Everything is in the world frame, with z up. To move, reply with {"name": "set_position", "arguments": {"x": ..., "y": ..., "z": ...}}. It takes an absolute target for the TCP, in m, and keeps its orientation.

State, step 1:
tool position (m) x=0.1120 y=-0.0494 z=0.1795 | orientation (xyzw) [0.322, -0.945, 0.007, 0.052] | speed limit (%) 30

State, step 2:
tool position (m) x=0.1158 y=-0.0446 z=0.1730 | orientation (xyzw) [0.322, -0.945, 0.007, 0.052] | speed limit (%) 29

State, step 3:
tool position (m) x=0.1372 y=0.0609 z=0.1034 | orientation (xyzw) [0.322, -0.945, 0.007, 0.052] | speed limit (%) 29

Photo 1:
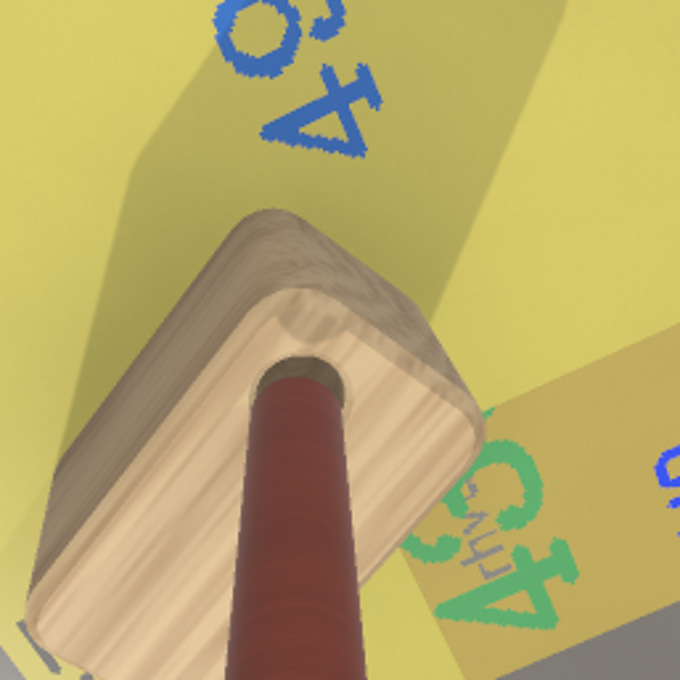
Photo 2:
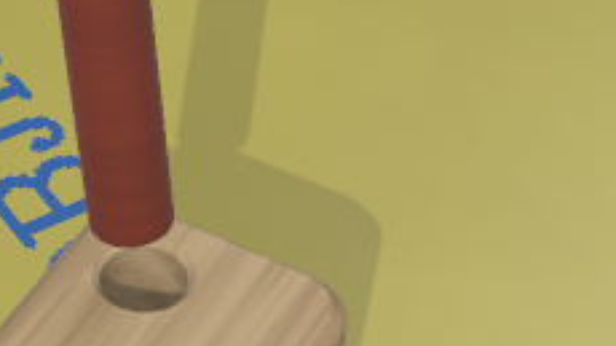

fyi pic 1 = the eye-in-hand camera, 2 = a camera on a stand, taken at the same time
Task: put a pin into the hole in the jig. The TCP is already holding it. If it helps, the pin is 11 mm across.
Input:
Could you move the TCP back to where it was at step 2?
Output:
{"name": "set_position", "arguments": {"x": 0.1158, "y": -0.0446, "z": 0.1730}}
